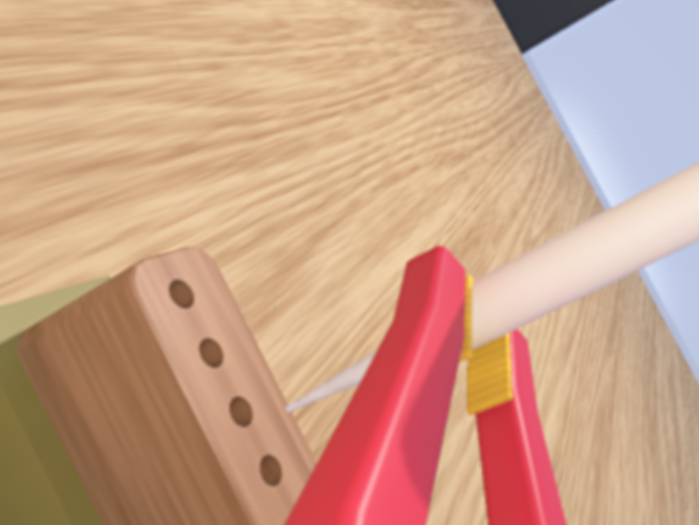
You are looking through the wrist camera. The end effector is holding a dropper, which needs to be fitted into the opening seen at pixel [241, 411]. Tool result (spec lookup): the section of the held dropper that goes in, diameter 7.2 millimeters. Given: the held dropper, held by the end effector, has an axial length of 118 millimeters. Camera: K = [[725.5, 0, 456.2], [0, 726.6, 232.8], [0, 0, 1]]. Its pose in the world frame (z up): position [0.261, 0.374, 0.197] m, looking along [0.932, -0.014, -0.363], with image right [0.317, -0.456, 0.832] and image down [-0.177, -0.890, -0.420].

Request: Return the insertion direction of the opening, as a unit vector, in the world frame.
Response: [0.00, 0.00, -1.00]
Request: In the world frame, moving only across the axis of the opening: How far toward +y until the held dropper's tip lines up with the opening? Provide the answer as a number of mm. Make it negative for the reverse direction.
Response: 3.3
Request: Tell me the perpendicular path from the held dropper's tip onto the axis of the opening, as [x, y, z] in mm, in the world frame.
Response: [4.9, 3.3, 0.0]
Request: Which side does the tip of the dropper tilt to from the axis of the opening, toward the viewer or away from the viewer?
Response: Away
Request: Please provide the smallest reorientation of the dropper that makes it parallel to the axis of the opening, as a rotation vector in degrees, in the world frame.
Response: [2, 1, 0]
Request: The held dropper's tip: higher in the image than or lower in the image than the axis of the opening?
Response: Lower
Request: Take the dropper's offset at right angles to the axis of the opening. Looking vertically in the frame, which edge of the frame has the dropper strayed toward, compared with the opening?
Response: The bottom edge
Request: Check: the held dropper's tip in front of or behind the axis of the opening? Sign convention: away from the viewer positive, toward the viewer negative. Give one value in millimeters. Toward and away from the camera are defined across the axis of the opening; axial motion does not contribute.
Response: -4.4
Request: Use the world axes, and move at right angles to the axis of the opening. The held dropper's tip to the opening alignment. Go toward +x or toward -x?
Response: +x
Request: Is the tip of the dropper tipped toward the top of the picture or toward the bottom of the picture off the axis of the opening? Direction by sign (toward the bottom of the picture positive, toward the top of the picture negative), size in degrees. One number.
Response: 2
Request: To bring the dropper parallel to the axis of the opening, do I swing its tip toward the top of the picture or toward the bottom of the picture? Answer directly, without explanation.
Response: Up
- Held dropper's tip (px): (288, 408)
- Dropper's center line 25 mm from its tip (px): (371, 366)
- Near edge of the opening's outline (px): (230, 416)
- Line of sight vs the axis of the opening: 48°
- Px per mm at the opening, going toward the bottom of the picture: 4.2
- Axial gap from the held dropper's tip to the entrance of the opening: 16.6 mm
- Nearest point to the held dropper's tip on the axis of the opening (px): (292, 388)
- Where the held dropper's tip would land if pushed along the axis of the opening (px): (235, 432)
